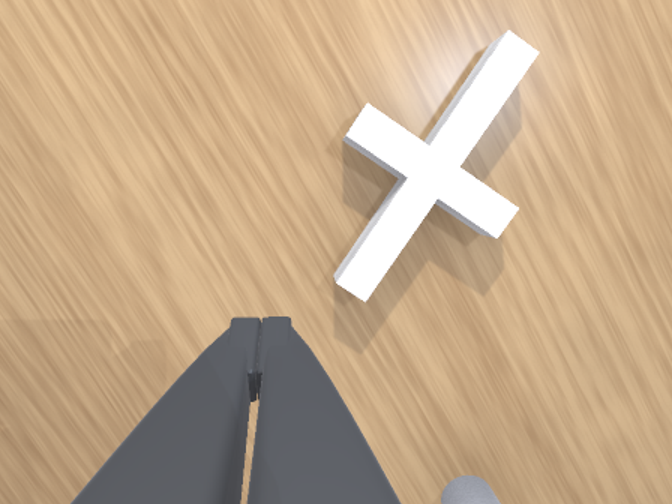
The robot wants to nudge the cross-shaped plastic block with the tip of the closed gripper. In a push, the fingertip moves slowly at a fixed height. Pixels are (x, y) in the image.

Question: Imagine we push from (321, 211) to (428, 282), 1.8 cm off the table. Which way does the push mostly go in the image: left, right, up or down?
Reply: right

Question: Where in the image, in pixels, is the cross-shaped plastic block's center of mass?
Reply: (427, 173)

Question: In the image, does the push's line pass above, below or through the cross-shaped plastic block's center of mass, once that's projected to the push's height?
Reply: Below it

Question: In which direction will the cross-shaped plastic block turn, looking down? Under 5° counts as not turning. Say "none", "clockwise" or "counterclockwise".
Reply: counterclockwise
